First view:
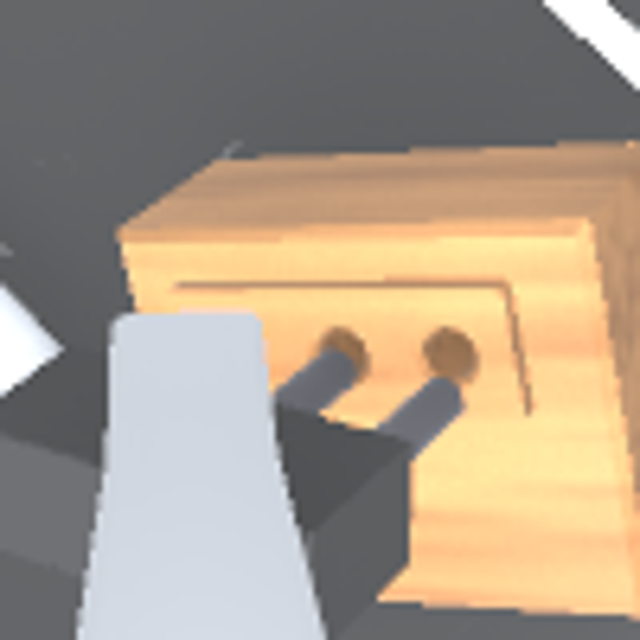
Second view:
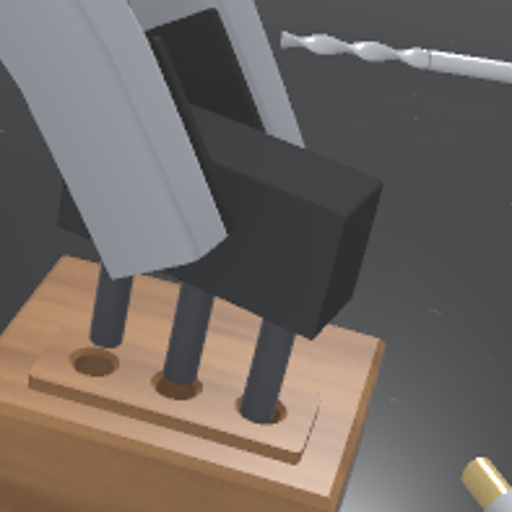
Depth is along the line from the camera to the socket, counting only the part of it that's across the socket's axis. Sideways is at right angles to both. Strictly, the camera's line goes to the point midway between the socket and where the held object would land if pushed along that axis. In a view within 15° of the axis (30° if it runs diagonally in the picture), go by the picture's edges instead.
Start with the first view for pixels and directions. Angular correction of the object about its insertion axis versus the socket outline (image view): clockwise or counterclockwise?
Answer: counterclockwise
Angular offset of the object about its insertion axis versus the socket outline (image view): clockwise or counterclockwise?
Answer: clockwise
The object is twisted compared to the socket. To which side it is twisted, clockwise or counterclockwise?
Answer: Clockwise
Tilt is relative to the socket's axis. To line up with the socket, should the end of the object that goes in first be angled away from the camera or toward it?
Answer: away
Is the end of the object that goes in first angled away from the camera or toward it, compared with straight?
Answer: toward
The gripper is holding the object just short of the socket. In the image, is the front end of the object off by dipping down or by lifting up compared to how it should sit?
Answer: down
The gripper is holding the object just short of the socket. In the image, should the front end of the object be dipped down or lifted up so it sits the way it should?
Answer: up
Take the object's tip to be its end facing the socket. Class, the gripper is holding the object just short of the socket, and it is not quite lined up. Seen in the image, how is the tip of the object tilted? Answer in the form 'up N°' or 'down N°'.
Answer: down 2°
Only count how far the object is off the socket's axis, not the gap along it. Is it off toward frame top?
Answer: No
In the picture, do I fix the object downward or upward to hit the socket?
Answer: Fix it upward in the picture.
